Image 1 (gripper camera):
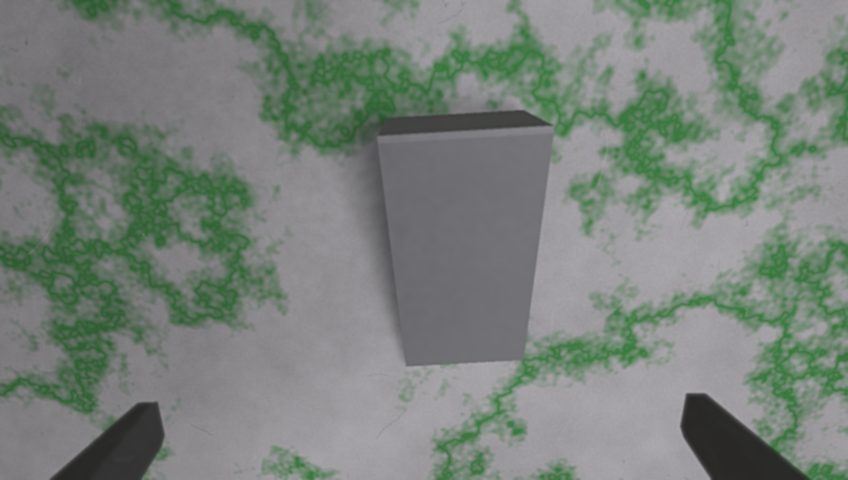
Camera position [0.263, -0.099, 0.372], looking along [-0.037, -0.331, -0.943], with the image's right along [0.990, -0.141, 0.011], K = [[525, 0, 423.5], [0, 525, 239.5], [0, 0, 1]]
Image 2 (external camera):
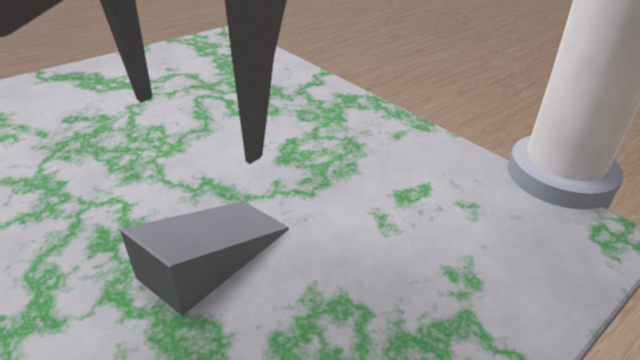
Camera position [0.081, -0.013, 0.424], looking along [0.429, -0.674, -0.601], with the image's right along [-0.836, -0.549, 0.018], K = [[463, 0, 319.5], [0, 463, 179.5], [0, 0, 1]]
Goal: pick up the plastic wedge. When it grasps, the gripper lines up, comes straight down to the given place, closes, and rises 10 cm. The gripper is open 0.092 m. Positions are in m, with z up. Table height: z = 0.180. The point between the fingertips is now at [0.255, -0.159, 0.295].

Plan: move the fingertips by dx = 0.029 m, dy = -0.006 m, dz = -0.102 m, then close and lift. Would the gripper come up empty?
No.

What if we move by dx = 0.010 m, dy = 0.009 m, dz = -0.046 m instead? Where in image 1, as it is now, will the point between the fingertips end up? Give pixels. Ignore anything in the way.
[456, 262]

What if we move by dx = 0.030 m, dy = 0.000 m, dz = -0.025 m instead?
[558, 323]
